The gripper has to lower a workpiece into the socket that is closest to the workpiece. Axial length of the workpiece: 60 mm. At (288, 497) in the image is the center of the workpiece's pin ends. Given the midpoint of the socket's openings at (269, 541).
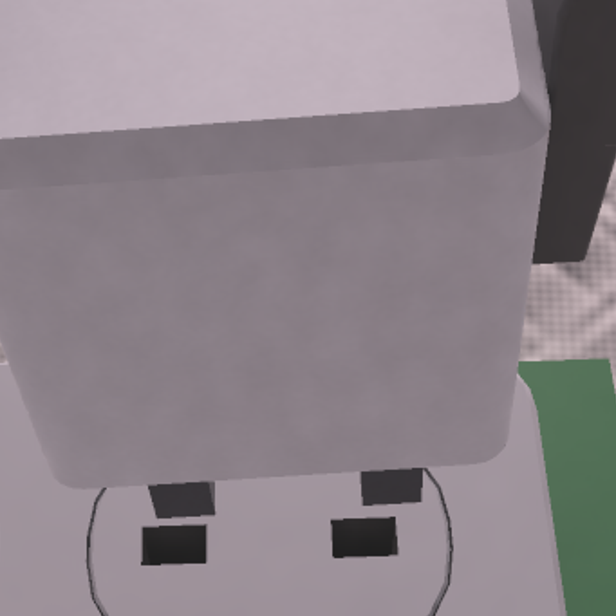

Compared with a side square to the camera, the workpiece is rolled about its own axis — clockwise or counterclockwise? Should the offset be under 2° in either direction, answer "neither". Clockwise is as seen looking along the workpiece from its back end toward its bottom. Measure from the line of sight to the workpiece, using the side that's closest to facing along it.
clockwise
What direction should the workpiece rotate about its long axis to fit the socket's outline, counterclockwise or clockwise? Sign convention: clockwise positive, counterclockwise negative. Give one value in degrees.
0
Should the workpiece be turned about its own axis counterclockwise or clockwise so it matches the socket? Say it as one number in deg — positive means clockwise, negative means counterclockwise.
0
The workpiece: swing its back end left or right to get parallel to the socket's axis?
right
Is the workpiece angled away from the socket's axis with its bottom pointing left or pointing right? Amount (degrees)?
3° right
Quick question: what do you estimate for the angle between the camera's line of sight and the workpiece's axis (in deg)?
33
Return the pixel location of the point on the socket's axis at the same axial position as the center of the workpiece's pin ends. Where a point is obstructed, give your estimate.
(265, 485)
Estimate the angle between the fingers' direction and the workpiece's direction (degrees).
0
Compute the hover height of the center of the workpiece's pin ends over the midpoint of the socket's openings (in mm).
11.6
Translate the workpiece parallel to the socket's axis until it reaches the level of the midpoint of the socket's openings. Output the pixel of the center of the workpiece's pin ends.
(290, 552)
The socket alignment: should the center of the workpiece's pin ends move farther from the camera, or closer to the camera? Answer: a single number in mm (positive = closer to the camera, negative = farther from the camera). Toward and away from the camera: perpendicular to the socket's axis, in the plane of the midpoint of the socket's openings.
-1.7
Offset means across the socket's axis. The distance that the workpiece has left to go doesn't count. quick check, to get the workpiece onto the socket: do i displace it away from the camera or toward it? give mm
away from the camera, 1.7 mm
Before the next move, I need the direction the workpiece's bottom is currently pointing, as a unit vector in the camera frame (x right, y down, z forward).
[0.06, 0.46, 0.89]
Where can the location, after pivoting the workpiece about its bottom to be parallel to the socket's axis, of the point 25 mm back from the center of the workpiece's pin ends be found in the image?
(283, 347)
